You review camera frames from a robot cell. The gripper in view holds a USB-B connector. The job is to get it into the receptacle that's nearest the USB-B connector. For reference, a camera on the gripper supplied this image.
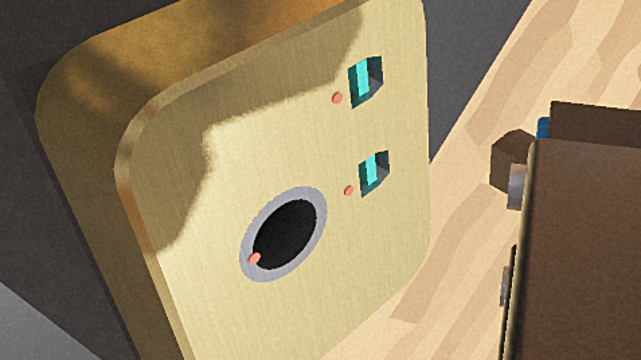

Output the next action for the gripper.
It's lined up and straight, so slide it straight in.
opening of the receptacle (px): (366,79)
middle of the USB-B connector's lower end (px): (503,152)
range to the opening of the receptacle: 13.9 cm
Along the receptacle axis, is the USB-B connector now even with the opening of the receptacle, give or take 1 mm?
no
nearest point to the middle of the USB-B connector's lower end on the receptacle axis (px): (503,153)
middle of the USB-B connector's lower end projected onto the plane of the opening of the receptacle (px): (366,79)
